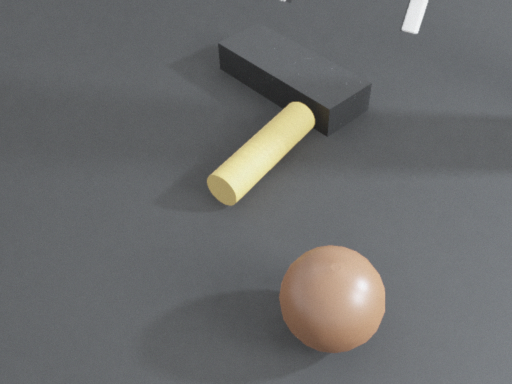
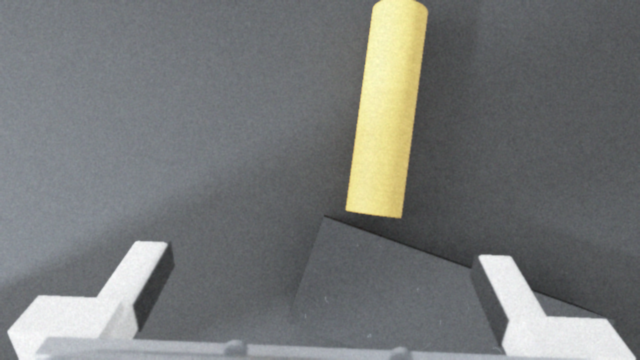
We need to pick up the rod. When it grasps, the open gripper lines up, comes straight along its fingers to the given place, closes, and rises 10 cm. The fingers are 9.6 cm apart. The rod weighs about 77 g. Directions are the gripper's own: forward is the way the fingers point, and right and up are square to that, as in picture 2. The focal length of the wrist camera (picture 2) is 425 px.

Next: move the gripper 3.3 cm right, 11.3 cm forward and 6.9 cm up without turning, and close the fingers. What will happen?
The fingers miss it, and close on air.

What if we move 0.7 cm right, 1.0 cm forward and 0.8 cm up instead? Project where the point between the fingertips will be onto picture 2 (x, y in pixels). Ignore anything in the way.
[343, 221]
